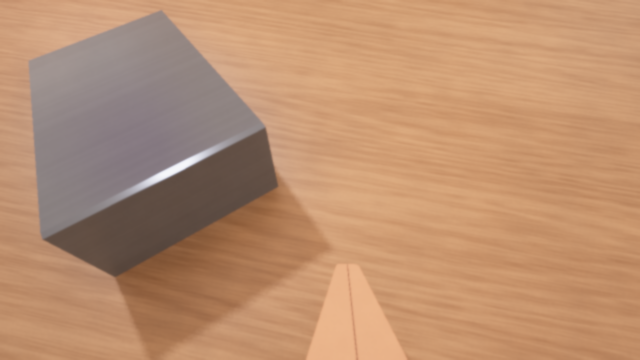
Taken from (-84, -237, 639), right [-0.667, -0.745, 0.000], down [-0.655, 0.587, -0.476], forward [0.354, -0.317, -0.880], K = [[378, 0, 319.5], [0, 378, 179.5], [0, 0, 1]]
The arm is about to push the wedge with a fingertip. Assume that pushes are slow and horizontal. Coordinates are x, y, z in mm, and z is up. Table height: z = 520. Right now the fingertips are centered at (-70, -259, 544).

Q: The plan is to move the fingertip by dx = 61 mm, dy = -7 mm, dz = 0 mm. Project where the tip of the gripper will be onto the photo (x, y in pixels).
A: (229, 114)

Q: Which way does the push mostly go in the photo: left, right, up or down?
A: up

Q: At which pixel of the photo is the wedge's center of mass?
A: (145, 128)

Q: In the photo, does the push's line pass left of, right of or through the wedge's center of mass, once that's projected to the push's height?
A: Right of it

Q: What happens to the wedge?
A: It slides, and turns counterclockwise by about 10° (seen from above).

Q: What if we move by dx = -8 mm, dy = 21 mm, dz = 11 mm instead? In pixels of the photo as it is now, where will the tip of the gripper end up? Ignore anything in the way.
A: (301, 352)

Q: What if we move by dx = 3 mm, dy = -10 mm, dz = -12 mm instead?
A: (360, 249)

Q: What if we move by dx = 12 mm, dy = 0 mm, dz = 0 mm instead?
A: (314, 234)

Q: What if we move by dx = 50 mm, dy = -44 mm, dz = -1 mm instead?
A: (339, 76)
